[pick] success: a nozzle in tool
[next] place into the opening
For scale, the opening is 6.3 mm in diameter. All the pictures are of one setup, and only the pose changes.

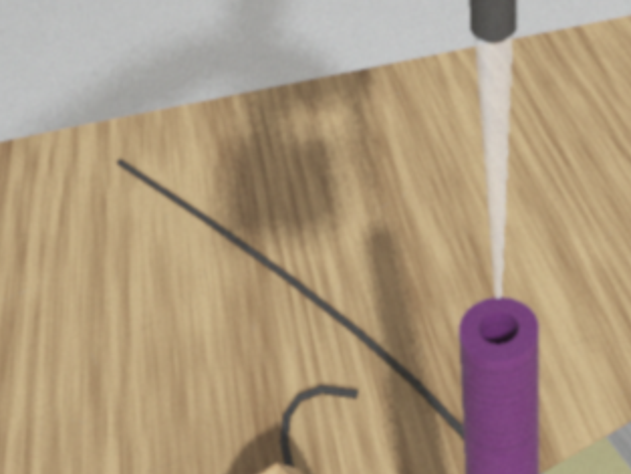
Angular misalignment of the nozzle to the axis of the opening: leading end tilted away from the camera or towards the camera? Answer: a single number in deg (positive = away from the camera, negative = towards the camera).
0
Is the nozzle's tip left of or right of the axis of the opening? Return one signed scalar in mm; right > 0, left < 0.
0.0
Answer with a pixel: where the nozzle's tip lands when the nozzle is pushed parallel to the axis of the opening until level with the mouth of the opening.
(498, 327)

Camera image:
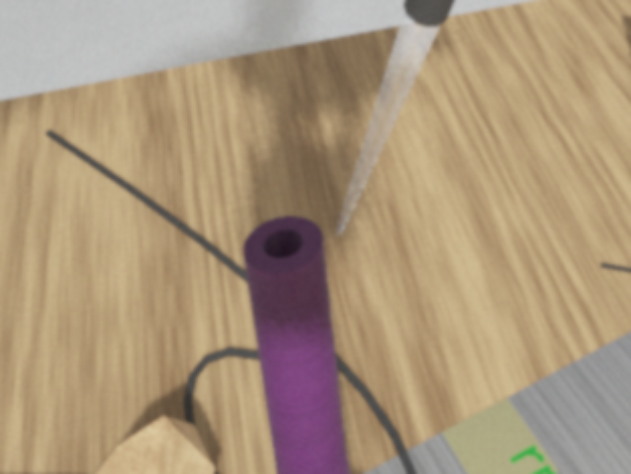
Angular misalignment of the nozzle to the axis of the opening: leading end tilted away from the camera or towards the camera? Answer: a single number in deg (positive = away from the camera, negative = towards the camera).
13
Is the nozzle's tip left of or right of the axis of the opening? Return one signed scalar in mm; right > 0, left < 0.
8.6
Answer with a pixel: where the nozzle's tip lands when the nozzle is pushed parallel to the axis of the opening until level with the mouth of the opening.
(339, 242)
